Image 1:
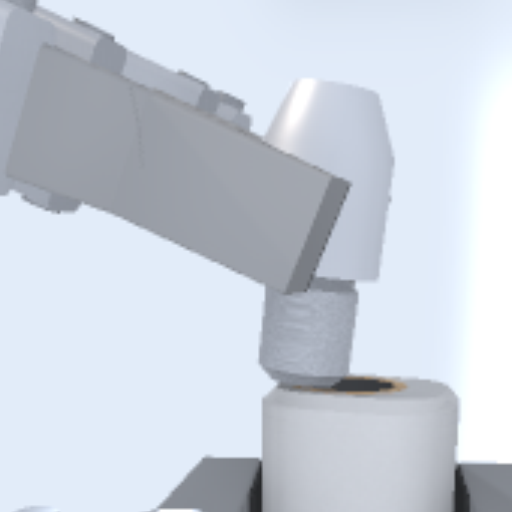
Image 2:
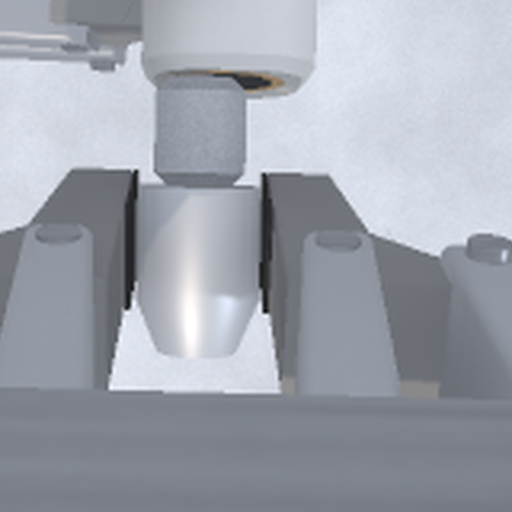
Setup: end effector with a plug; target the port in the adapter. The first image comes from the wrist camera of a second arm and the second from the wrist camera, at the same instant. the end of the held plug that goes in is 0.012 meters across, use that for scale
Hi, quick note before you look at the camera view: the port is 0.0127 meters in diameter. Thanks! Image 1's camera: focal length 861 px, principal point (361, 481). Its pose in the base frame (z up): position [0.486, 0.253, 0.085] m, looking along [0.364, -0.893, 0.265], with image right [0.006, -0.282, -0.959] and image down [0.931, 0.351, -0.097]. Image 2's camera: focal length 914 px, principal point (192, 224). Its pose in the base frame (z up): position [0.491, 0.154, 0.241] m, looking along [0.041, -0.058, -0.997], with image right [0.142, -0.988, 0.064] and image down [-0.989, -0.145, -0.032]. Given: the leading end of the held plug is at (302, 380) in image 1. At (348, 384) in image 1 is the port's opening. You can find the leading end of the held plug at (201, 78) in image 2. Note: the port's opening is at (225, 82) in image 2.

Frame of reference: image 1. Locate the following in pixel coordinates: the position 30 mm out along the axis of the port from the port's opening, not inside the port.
(355, 147)
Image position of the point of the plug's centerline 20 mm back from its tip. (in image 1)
(320, 224)
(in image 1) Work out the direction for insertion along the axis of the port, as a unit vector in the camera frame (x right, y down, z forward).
[-0.04, 0.97, 0.26]
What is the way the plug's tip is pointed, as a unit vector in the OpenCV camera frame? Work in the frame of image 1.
[-0.13, 0.95, 0.27]
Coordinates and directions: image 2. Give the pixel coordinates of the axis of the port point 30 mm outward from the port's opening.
(220, 303)
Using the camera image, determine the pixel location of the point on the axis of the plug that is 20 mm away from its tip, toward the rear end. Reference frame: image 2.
(198, 231)
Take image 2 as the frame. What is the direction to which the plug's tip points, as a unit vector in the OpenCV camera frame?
[0.02, -1.00, -0.07]
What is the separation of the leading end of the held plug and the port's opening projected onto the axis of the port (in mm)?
0.6
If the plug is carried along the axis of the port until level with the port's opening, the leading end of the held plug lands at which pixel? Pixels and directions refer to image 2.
(201, 74)
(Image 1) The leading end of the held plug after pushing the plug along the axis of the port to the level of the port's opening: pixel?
(301, 385)
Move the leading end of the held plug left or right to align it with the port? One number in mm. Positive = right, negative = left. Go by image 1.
6.2
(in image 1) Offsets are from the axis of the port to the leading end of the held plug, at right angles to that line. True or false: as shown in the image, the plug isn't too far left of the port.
False
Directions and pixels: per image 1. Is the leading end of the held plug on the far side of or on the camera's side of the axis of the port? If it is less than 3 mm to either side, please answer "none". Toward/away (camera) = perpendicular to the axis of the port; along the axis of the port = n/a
none
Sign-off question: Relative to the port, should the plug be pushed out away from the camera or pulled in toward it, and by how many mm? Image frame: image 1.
Out away from the camera, 1.9 mm
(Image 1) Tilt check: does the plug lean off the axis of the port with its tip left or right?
Left
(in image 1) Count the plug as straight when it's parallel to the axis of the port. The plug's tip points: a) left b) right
a
